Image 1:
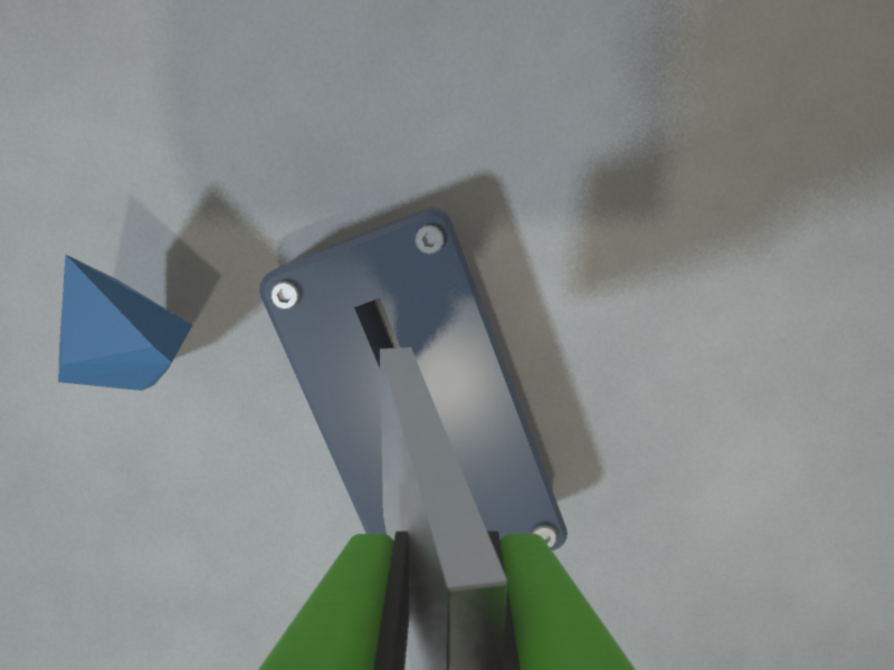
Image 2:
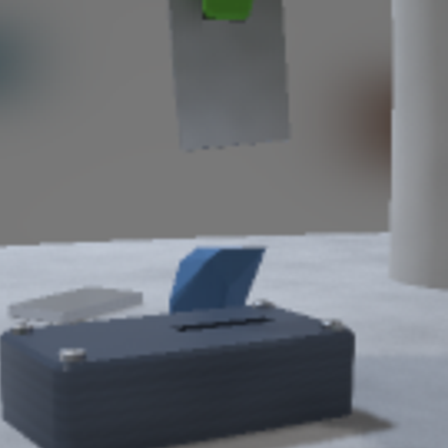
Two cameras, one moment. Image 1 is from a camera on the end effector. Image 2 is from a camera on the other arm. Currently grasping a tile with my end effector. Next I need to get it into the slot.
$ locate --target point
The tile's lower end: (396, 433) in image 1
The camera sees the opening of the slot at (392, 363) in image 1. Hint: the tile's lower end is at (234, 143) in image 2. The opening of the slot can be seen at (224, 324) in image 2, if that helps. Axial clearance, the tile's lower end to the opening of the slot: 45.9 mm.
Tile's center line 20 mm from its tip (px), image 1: (416, 508)
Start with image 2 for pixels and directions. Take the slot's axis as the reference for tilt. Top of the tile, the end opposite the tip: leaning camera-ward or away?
Camera-ward
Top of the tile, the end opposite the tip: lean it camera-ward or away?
Away
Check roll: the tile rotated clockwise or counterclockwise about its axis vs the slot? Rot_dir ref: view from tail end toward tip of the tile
Clockwise
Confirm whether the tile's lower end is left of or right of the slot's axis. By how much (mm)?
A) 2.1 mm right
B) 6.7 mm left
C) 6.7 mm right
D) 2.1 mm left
A
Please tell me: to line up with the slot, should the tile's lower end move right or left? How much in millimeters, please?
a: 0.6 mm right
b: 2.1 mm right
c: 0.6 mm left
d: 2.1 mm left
d
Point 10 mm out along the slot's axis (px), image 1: (389, 376)
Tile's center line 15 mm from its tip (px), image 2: (230, 83)
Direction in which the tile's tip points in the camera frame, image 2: [0.08, 0.90, 0.43]
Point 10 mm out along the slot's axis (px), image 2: (224, 285)
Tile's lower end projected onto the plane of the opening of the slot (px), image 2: (232, 326)
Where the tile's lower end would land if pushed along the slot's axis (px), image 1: (409, 357)
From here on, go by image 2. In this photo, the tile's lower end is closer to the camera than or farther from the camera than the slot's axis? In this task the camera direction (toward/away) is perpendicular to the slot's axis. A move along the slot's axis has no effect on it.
Closer
